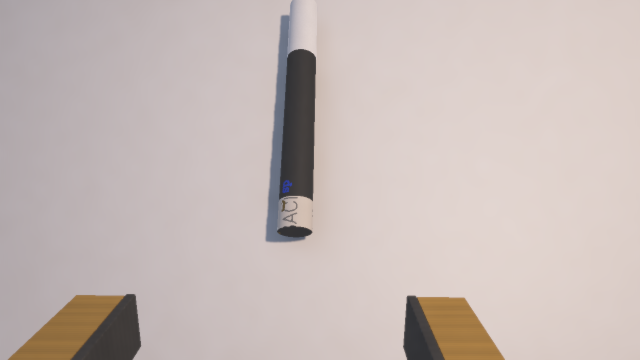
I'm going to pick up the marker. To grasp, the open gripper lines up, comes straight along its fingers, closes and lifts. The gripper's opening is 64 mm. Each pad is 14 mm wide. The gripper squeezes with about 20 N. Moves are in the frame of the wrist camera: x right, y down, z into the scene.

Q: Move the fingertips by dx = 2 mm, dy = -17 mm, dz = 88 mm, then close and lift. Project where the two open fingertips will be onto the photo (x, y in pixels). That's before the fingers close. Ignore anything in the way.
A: [227, 216] and [368, 217]

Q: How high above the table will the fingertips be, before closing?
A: 11 mm

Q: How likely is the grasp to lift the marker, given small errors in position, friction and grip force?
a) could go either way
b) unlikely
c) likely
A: c

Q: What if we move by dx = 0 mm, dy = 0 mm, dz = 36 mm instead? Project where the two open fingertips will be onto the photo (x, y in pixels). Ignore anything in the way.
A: [186, 283] and [382, 284]

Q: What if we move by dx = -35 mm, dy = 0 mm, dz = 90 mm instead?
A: [147, 254] and [288, 255]

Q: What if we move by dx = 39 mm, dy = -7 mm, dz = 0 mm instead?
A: [301, 290] and [565, 292]

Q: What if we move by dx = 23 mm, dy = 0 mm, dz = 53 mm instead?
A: [263, 271] and [436, 272]

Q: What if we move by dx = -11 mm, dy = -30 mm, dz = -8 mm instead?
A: [73, 195] and [362, 198]

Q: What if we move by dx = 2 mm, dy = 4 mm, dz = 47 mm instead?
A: [202, 285] and [383, 286]
